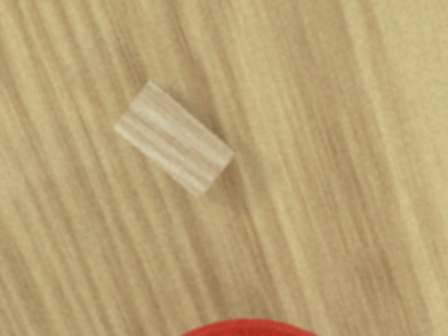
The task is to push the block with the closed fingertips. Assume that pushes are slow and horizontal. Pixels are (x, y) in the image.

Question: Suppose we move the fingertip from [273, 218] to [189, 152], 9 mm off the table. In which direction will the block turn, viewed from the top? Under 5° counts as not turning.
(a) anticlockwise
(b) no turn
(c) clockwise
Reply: b
